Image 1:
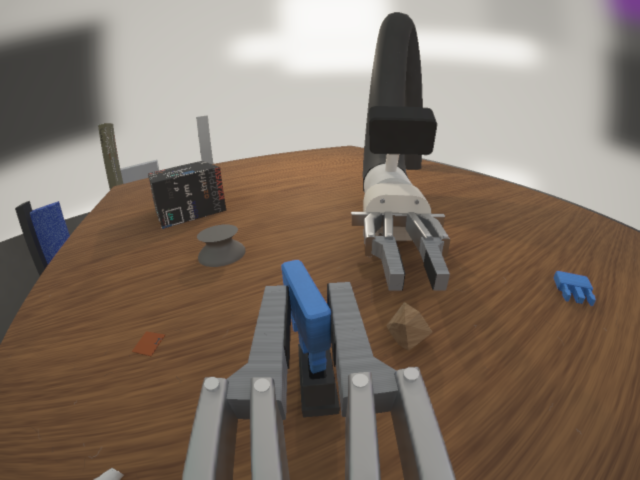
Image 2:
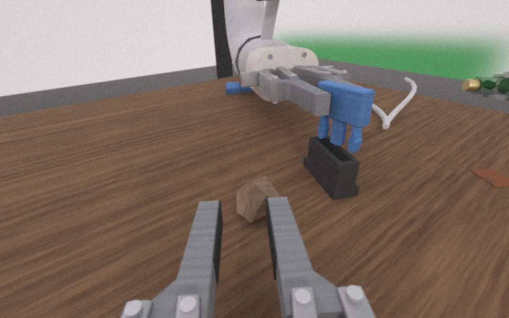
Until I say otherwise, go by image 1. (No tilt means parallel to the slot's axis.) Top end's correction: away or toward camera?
away
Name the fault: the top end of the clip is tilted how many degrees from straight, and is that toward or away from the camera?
3 degrees toward the camera
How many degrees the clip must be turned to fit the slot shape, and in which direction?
15° clockwise
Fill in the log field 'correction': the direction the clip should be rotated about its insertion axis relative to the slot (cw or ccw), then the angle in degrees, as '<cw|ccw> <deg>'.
cw 15
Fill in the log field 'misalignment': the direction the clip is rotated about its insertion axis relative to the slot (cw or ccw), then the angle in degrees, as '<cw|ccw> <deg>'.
ccw 15
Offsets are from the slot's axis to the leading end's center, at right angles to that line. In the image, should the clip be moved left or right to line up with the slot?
Right
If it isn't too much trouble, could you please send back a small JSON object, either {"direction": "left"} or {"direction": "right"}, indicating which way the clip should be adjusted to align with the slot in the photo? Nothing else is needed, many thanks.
{"direction": "right"}
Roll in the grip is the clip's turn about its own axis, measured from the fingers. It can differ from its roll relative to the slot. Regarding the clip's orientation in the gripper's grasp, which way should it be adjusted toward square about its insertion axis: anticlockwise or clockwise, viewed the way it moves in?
Clockwise
